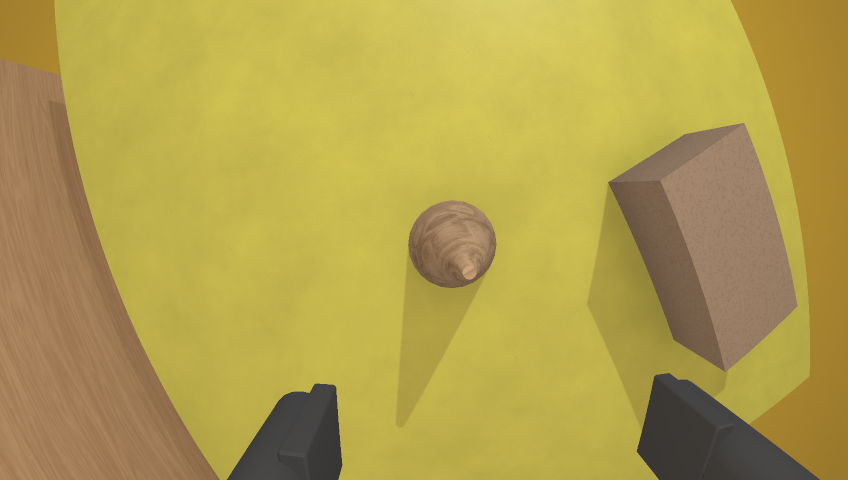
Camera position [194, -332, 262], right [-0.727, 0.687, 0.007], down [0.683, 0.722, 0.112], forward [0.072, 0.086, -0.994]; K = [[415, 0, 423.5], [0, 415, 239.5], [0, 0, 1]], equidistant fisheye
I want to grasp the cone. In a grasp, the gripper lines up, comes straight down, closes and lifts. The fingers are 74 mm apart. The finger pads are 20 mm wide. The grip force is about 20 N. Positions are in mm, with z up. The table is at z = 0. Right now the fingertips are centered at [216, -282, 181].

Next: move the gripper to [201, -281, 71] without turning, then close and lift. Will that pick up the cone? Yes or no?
Yes
